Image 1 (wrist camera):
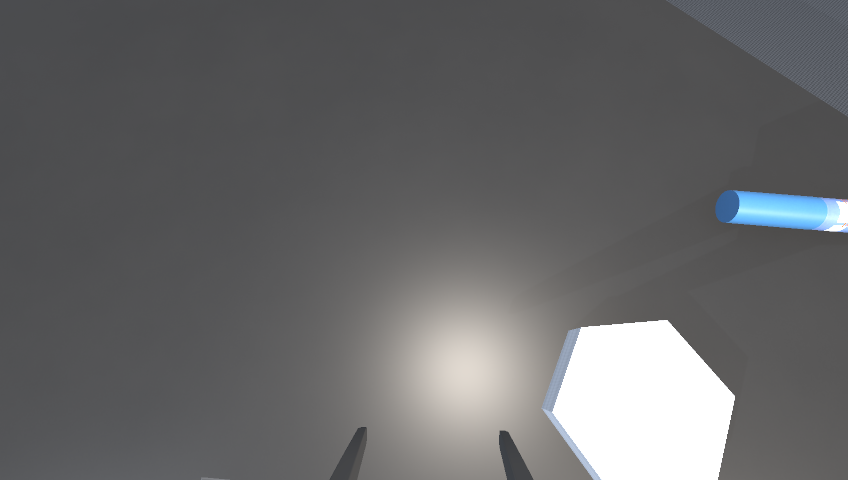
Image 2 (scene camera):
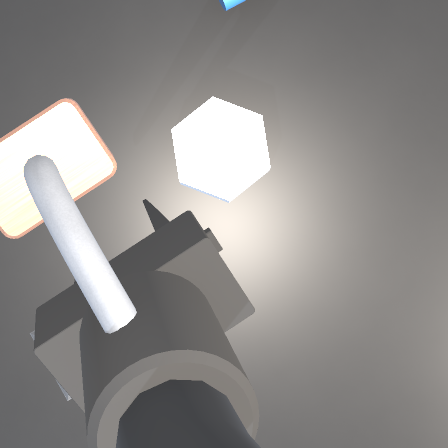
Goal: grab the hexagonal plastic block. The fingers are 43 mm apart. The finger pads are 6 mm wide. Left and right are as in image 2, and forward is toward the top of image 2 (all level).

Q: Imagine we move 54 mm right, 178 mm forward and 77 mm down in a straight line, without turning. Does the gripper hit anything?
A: Yes
